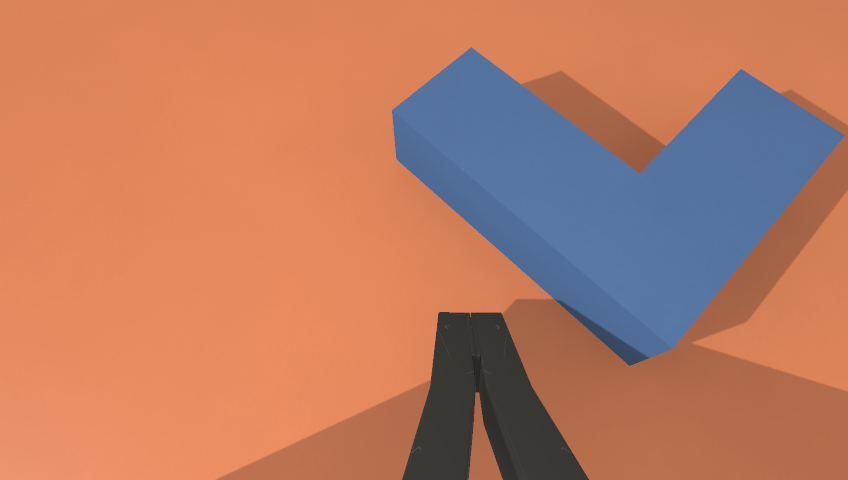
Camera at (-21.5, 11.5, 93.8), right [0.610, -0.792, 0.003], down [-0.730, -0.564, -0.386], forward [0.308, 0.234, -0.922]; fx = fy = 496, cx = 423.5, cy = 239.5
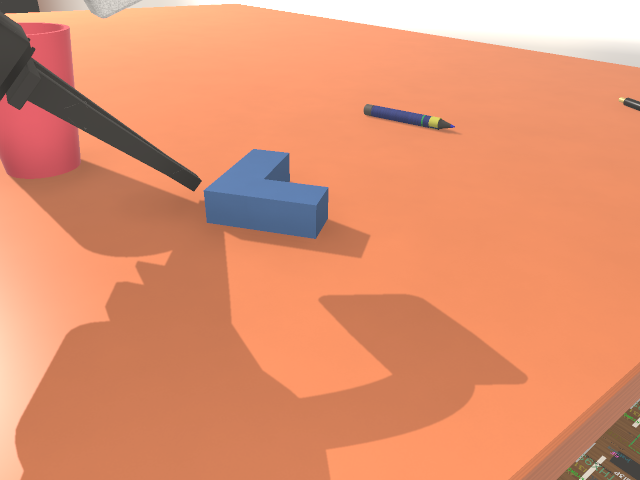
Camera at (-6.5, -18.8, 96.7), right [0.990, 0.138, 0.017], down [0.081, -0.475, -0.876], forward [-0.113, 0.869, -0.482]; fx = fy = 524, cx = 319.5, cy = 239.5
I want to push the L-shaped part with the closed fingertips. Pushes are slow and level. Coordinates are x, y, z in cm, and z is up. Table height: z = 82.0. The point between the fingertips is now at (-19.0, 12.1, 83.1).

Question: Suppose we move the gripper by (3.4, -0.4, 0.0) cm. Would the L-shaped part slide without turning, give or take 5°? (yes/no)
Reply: yes
